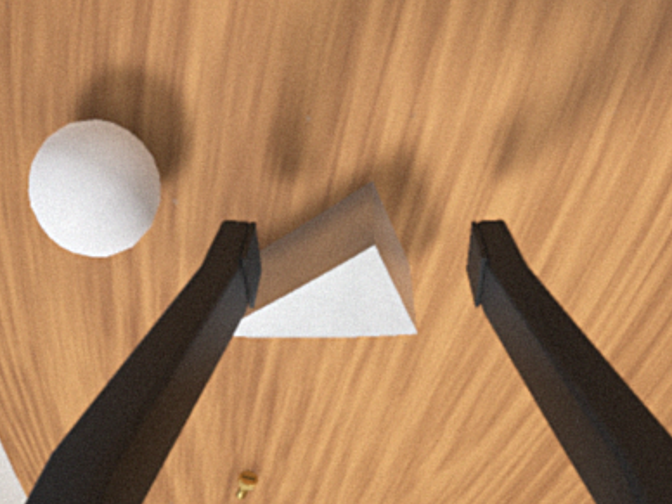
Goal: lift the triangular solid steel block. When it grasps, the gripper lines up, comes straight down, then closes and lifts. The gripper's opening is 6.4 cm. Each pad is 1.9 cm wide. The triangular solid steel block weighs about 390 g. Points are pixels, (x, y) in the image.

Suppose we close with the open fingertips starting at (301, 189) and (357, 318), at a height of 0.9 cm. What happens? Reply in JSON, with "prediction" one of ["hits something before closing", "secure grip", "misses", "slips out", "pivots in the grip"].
{"prediction": "secure grip"}
